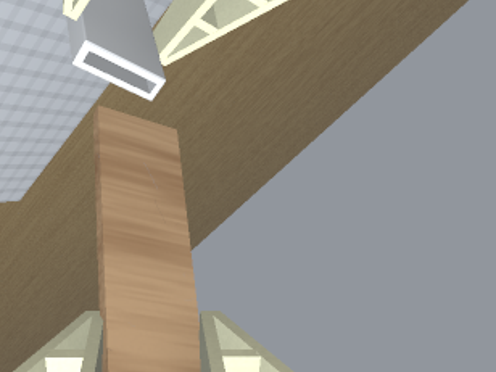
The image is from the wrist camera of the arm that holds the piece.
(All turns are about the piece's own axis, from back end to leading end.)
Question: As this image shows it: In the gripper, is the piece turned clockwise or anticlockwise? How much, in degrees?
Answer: 27° clockwise
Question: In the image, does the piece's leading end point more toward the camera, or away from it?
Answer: Away
